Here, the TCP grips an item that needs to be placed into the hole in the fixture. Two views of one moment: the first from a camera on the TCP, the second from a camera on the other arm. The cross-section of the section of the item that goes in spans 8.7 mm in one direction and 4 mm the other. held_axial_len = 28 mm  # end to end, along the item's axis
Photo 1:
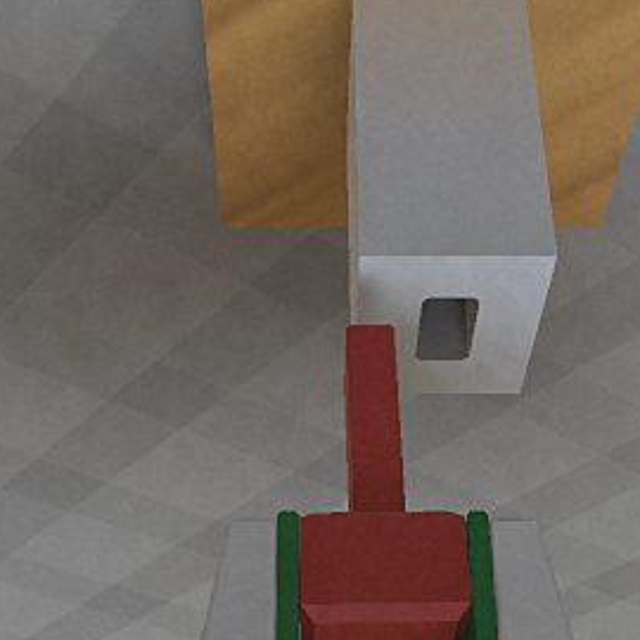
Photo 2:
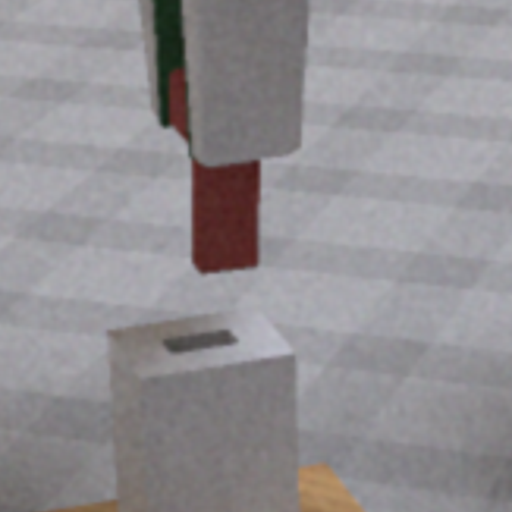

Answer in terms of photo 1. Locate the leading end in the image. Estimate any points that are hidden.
(368, 352)
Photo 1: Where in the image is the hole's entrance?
(446, 330)
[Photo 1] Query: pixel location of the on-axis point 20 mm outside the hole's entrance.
(459, 521)
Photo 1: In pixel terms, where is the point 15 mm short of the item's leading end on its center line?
(375, 503)
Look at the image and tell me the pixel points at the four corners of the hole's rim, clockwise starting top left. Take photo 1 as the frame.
(422, 297), (480, 297), (468, 360), (414, 360)
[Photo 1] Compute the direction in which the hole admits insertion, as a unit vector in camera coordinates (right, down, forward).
[0.00, -0.87, 0.49]
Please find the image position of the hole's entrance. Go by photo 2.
(200, 341)
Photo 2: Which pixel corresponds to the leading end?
(225, 267)
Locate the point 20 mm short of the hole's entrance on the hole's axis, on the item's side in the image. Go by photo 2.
(194, 204)
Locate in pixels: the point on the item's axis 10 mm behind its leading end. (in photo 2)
(225, 199)
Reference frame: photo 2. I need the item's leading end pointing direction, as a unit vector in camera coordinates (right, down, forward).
[0.02, 0.90, 0.43]
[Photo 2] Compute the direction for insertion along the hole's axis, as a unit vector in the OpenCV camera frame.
[0.05, 0.90, 0.42]
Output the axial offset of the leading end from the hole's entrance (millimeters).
6.9
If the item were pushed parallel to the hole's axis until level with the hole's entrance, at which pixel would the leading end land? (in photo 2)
(227, 313)
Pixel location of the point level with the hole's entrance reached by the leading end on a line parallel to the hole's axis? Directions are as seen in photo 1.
(366, 287)
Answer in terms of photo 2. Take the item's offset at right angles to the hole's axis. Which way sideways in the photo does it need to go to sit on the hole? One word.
left
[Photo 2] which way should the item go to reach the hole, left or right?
left
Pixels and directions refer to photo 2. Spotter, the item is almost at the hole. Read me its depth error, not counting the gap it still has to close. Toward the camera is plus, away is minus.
-9.2 mm
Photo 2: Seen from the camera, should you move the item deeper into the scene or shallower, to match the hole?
Shallower
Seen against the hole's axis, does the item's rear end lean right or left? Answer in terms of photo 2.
Right
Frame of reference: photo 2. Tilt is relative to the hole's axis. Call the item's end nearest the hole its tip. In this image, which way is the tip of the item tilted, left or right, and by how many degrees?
Left, 2 degrees
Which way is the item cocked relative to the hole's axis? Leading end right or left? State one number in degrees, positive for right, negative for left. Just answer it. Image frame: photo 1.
-1
